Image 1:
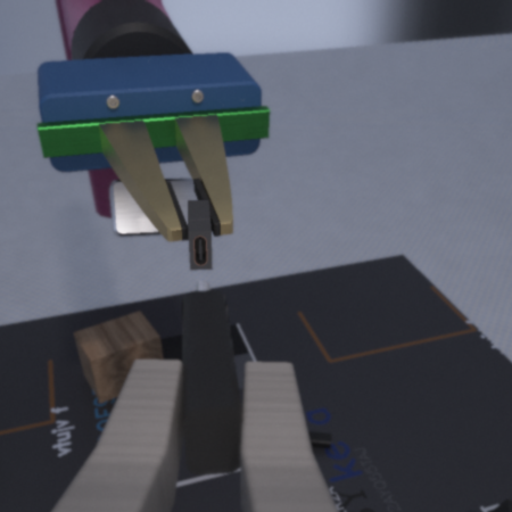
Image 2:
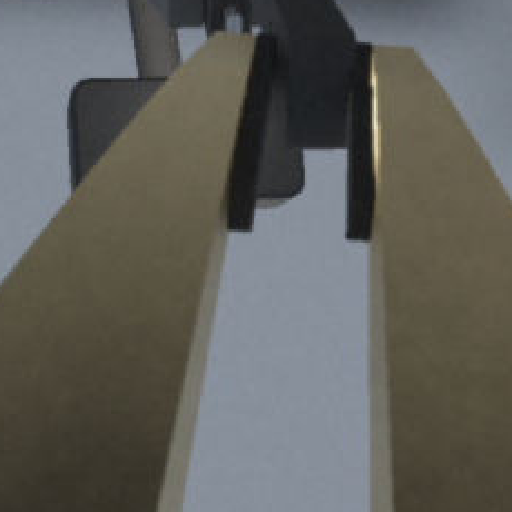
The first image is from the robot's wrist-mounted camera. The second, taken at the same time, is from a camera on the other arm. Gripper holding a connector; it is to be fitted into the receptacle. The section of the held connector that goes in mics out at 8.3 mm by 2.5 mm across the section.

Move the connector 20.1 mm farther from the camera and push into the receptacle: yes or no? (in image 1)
No. Tilt the connector's back end 3 degrees farther from the camera, pivoting on its leading end. Then make that move, and push it straight in.
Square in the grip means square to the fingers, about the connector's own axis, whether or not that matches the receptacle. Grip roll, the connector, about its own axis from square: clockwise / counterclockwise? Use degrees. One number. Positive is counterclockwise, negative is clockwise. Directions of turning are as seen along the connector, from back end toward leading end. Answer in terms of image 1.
0
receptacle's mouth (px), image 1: (200, 250)
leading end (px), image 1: (203, 299)
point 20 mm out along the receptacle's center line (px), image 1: (202, 285)
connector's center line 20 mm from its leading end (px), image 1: (207, 357)
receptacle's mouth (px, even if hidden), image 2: (287, 26)
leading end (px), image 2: (234, 37)
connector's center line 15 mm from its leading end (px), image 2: (227, 17)
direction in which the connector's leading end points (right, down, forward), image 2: [0.15, 0.40, -0.90]
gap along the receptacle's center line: 60.6 mm
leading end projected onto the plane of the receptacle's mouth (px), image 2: (279, 178)
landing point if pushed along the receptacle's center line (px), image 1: (197, 184)
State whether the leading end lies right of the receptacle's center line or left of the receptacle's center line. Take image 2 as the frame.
left
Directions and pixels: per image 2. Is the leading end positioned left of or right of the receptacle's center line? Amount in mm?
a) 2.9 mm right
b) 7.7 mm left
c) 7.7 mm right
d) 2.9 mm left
b
